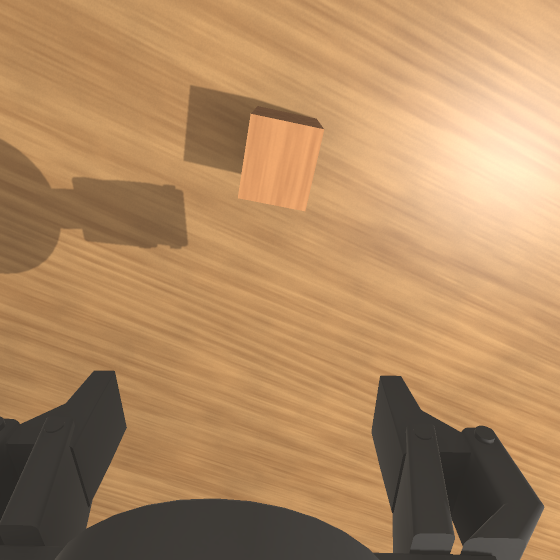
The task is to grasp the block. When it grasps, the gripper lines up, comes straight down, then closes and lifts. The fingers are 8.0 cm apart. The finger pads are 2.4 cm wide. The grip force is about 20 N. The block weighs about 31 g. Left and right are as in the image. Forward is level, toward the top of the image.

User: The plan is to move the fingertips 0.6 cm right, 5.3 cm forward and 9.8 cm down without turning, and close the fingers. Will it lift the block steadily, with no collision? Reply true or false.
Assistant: true

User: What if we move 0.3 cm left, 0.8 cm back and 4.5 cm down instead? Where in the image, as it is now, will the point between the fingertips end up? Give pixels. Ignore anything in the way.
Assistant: [250, 340]

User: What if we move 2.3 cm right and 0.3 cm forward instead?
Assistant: [321, 397]
